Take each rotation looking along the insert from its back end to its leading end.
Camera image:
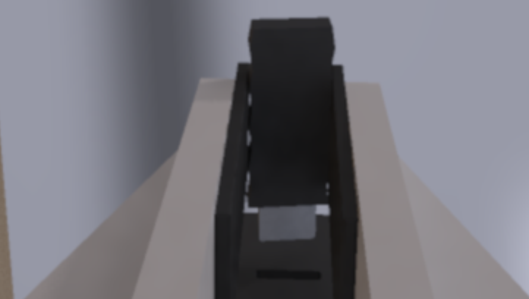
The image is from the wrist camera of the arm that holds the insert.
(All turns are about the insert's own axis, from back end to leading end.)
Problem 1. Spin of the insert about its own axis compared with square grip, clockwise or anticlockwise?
anticlockwise
